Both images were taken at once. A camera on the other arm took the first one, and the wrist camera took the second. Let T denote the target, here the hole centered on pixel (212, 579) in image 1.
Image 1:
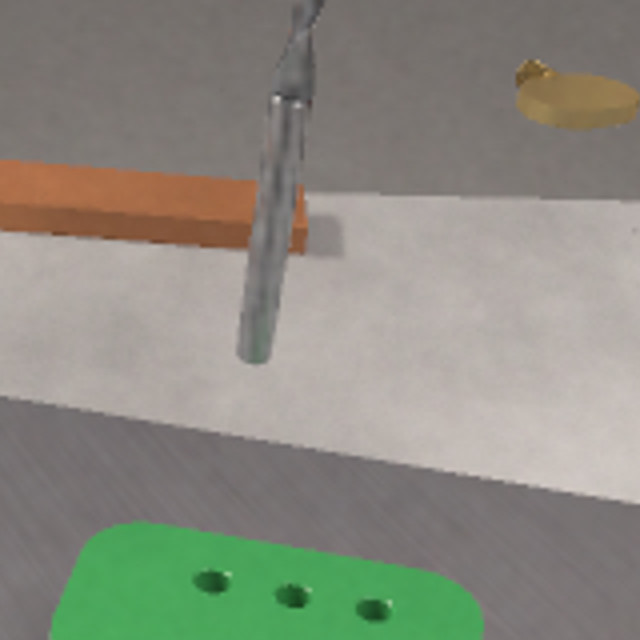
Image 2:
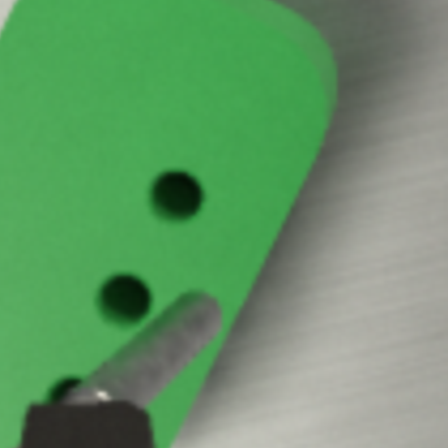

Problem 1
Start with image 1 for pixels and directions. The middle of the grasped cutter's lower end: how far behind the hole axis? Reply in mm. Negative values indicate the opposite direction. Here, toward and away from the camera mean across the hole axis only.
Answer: 6

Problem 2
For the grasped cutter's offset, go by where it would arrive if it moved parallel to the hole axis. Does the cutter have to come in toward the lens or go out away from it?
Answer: in

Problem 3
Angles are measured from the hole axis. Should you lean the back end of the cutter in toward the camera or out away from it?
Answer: away

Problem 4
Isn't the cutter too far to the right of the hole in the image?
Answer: Yes

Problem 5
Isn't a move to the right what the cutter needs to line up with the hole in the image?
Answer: No

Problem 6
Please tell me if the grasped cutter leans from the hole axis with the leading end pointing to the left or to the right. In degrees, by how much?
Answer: left, 2°

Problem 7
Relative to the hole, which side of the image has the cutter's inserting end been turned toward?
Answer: Left
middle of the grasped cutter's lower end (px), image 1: (253, 356)
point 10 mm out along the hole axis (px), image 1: (219, 509)
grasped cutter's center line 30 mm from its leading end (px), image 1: (296, 61)
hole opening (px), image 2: (176, 197)
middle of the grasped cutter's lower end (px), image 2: (197, 316)
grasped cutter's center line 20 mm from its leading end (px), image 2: (119, 389)
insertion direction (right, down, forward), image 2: [-0.05, -0.06, 1.00]
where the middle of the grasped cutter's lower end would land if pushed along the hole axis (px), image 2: (235, 243)
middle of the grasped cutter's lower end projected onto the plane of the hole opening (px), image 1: (231, 550)

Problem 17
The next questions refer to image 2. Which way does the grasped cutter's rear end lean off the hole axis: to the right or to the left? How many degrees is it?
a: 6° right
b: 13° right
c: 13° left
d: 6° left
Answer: d

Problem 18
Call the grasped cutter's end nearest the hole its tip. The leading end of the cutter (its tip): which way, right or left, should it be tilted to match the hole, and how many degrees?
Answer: Left, 6°
